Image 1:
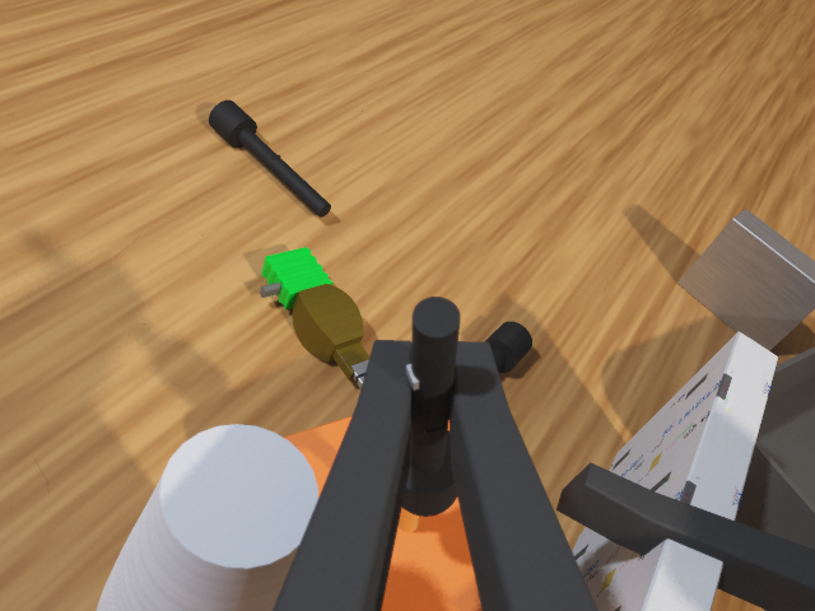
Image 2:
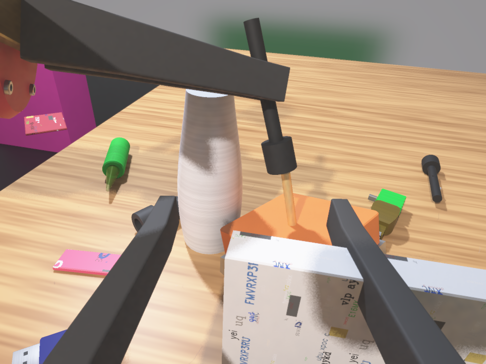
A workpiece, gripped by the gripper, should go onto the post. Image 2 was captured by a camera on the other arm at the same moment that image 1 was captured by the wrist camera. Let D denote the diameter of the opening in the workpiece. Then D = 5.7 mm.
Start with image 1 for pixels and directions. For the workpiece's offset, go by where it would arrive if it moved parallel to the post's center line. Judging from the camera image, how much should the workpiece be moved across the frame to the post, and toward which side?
3 mm toward the left
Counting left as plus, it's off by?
-3 mm
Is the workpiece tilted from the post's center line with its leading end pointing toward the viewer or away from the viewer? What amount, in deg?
Away, 4 degrees
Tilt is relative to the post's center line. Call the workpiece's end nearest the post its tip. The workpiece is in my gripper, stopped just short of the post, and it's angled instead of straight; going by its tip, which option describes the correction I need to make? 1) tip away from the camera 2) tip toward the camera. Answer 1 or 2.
2
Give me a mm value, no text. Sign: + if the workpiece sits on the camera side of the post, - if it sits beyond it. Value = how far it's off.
3
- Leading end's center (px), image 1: (425, 483)
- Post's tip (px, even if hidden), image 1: (412, 476)
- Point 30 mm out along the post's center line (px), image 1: (416, 418)
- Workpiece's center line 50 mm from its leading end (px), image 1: (431, 388)
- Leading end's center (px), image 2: (282, 169)
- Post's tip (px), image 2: (285, 172)
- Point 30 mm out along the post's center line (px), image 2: (278, 119)
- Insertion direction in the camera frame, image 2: [0.17, 0.93, 0.33]
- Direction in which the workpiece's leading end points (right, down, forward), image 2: [0.23, 0.92, 0.32]
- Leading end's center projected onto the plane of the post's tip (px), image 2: (283, 175)
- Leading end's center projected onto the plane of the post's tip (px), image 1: (424, 489)
